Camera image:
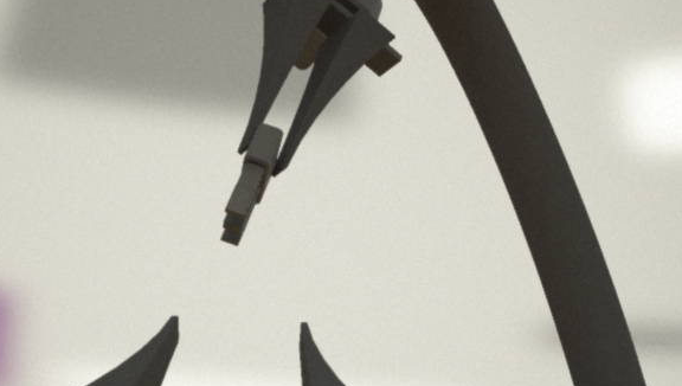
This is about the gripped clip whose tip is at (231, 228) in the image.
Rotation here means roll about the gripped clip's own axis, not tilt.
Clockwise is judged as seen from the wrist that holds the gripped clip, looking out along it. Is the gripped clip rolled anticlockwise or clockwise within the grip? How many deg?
clockwise, 24°

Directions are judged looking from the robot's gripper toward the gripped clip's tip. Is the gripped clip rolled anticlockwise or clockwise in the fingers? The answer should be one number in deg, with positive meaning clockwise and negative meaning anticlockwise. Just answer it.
+24
